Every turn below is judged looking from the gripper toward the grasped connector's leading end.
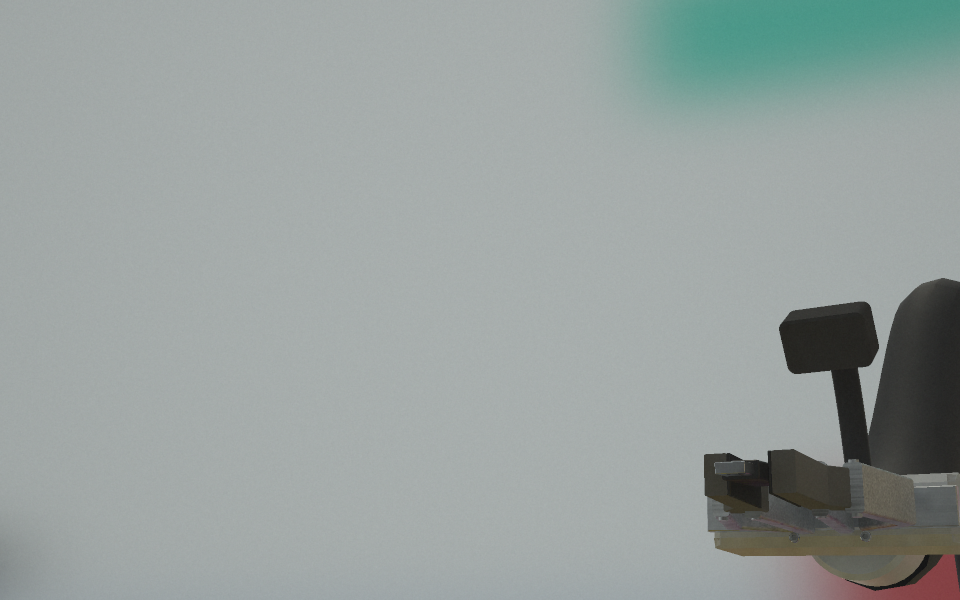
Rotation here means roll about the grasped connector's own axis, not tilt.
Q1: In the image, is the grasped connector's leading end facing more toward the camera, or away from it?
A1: Toward
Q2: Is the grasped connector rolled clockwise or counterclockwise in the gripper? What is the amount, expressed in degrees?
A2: 0°
